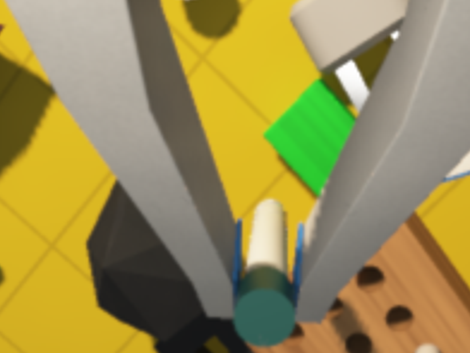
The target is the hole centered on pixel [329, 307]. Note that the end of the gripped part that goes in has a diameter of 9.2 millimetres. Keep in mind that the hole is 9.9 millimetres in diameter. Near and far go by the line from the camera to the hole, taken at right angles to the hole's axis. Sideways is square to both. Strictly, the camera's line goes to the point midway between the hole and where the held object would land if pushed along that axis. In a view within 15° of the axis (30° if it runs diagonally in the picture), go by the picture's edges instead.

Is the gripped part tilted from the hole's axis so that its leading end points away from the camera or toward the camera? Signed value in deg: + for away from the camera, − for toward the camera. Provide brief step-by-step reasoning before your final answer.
If it were straight, the gripped part would be seen about 16° from end-on
It's seen about 11° from end-on
Its back end leans 16 - 11 = 5° toward the camera, so its leading end points away from the camera
Answer: 5
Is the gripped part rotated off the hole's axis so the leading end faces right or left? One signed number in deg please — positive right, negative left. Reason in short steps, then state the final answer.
Leading end at [270, 215]
50 mm back along its center line: [267, 259]
If it were straight, that would be at [236, 264]
The difference has a component of 27.4 px right
At about 4.41 px/mm, that's 27.4 / 4.41 = 6.2 mm
Its back end leans asin(6.2 / 50) = 7° that way, so its leading end points left
Answer: -7
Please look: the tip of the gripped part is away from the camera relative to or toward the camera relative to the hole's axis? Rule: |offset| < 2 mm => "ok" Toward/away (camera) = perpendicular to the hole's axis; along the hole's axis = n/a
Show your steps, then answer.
Leading end at [270, 215], hole at [329, 307]
Gap along the axis ≈ 41.8 mm
Pushed straight in, it lands at [290, 186]
Its miss has a component of 94.9 px toward the camera
Scale that way ≈ 2.86 px/mm
Offset = 94.9 / 2.86 = 33.2 mm
Answer: toward
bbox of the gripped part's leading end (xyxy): [256, 200, 285, 229]
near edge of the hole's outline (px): [335, 295]
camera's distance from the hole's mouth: 28.3 cm
